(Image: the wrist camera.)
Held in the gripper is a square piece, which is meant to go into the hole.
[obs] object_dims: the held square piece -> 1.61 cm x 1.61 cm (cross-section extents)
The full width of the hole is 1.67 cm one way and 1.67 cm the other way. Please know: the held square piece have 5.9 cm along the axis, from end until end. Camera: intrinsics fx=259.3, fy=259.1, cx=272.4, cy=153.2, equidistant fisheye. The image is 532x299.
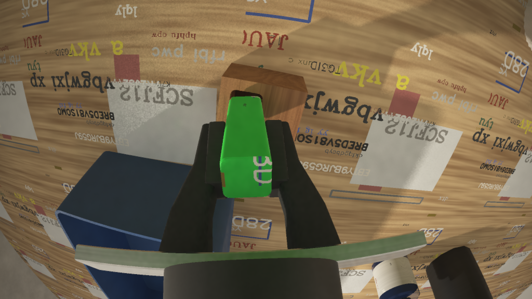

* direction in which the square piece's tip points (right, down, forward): [-0.10, -0.51, 0.85]
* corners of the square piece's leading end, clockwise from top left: (230,97), (260,96), (260,123), (231,124)
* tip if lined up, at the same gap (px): (244,108)
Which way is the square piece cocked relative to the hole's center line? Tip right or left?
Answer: left
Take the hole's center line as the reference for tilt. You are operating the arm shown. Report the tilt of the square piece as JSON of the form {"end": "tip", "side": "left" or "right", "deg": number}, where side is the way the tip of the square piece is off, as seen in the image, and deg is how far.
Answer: {"end": "tip", "side": "left", "deg": 5.8}
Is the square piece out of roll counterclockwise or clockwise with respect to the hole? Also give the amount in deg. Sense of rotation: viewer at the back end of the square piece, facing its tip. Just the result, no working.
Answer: counterclockwise, 10.1°
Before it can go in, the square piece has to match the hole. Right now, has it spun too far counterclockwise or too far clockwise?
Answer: counterclockwise
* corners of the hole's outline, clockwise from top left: (231,89), (263,95), (257,123), (227,117)
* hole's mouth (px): (244,106)
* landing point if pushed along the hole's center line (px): (246,108)
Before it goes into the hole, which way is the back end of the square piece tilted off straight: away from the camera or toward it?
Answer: The back end is tilted 4.4° toward the camera.
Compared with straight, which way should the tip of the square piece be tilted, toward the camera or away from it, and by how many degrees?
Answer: Toward the camera, 4.4°
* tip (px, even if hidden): (245,110)
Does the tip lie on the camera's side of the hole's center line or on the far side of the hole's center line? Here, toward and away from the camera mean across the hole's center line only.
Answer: far side
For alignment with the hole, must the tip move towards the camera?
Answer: yes
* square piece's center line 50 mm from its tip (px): (246,163)
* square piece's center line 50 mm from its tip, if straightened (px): (229,168)
